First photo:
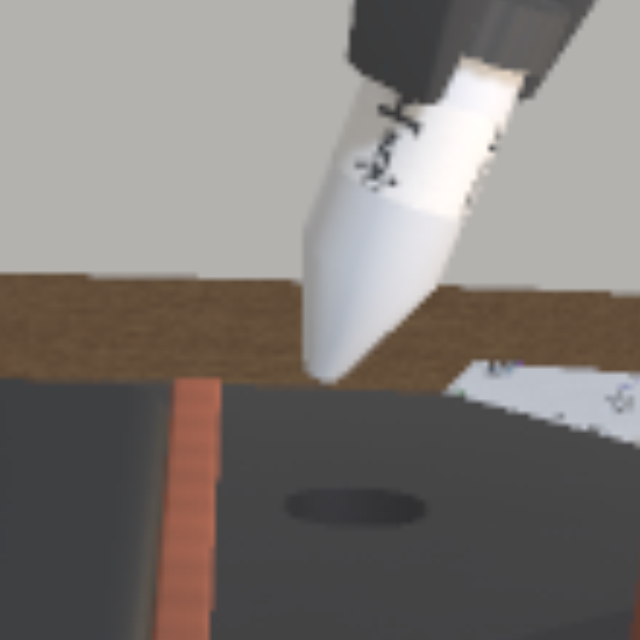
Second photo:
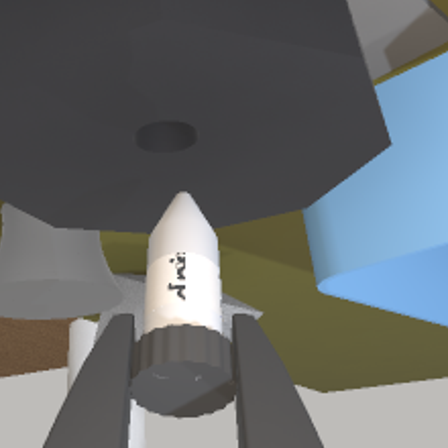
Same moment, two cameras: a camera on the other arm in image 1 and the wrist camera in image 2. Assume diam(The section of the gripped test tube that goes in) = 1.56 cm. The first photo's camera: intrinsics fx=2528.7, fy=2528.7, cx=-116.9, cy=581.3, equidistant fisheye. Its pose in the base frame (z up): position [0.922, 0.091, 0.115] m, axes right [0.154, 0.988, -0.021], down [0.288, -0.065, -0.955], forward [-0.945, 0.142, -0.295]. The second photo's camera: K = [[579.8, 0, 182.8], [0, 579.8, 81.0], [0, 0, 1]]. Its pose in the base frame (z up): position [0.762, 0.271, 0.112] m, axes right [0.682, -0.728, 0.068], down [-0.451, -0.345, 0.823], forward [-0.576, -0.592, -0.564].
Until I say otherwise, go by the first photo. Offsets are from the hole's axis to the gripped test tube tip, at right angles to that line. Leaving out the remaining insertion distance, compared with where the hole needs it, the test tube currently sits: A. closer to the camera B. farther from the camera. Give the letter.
A
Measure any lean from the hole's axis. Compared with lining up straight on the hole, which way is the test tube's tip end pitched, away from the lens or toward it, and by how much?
Away from the lens, 7°
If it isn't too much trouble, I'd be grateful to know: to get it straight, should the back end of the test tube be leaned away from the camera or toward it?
Away
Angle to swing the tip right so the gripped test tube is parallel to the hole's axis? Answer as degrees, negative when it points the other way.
21
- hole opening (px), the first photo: (355, 506)
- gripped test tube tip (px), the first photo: (320, 373)
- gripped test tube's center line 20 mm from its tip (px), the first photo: (389, 209)
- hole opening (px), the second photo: (166, 137)
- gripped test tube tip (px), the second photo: (183, 197)
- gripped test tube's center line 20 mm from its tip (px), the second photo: (183, 265)
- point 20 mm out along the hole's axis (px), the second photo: (170, 212)
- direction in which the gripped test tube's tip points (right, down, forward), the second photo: [0.00, -0.56, 0.83]
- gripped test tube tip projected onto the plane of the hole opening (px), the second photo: (179, 142)
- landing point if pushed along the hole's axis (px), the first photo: (317, 509)
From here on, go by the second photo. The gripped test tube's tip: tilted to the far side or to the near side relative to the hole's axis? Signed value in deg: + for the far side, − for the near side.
21
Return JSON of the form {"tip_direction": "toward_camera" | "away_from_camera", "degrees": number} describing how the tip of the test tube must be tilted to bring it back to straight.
{"tip_direction": "toward_camera", "degrees": 21}
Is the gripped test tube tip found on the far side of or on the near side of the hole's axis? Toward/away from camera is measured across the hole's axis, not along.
far side
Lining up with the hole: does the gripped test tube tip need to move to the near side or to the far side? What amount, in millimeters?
3.1 mm to the near side
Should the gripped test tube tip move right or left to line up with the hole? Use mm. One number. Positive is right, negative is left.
-3.3
